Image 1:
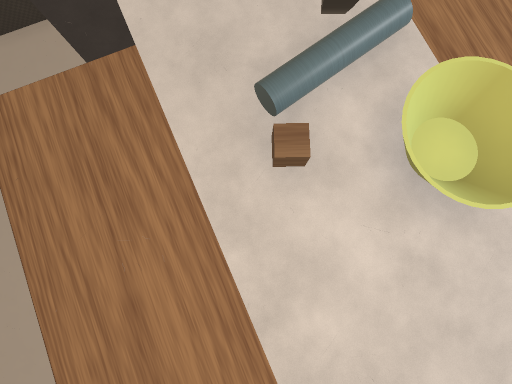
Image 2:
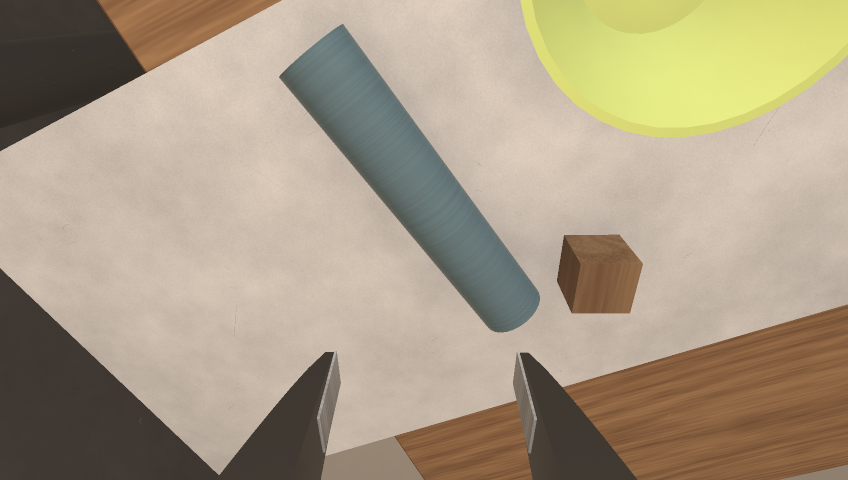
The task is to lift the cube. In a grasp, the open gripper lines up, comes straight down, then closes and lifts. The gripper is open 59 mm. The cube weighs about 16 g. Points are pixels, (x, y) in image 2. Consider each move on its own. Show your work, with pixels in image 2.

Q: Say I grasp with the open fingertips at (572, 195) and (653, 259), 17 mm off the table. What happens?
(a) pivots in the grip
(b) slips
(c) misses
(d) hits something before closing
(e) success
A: Way in: clear.
The fingers overlap it by 13 mm from their tips.
They meet a corner or a slope.
That's too steep for friction to hold.
Answer: b

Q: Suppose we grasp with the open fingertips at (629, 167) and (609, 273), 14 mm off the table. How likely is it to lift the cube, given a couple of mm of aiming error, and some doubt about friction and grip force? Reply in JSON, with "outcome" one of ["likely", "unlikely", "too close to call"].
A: Way in: a finger hits the cube at (634, 291).
Answer: {"outcome": "unlikely"}

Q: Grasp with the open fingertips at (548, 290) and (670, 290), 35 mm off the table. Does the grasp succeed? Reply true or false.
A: Way in: clear.
Between the pads: nothing. They close 5 mm short of it.
Answer: false

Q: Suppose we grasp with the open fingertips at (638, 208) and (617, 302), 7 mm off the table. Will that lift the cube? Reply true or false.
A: Way in: clear.
The fingers overlap it by 23 mm from their tips.
Width at the pads: 29 mm
Once gripped, the pads press on it head-on.
Weight: about 16 g
Center of mass: (596, 273), 15 mm horizontally from the middle of where it's gripped
The pads can hold that.
Answer: true

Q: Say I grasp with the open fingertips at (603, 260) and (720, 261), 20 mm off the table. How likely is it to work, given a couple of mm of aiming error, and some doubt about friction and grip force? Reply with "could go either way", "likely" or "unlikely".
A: Way in: a finger hits the cube at (611, 263).
Answer: unlikely
